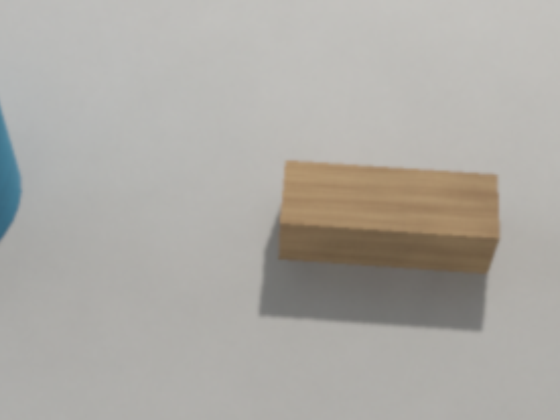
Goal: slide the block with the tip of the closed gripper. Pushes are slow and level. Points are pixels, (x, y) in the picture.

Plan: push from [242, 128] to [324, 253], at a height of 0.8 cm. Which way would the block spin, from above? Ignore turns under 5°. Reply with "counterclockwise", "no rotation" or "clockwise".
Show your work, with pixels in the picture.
In the picture, it goes mostly down.
The center of mass is at [387, 217]. Projected to the push's height, it's at [386, 222].
The push's line passes left of the center of mass.
Pushing down, left of the center of mass, turns it counterclockwise.
Answer: counterclockwise
